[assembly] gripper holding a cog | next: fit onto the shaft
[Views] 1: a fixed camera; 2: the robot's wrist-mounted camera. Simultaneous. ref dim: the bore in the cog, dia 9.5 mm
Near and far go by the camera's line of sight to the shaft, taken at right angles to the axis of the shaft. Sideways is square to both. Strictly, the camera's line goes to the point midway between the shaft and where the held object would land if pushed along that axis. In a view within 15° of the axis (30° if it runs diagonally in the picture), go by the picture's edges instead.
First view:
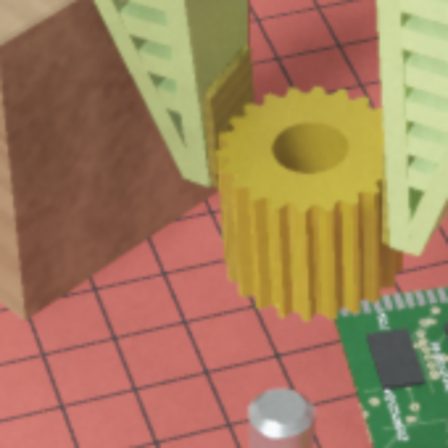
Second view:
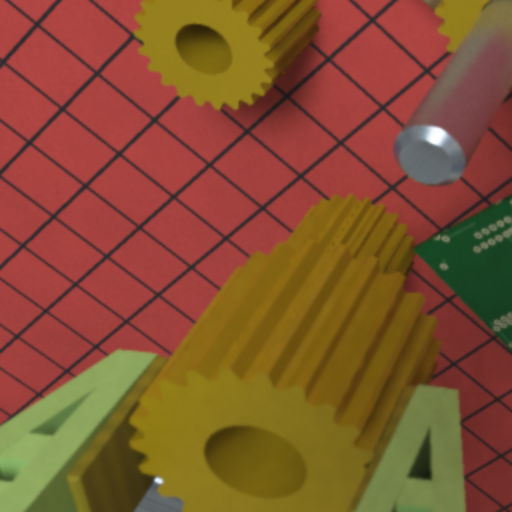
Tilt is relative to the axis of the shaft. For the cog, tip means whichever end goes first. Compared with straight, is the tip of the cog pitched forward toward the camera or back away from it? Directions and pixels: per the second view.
The tip is pitched back away from the camera.
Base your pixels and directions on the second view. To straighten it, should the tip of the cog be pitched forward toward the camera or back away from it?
The tip should be pitched forward toward the camera.
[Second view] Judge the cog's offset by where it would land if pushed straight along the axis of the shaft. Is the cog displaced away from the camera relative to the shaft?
Yes
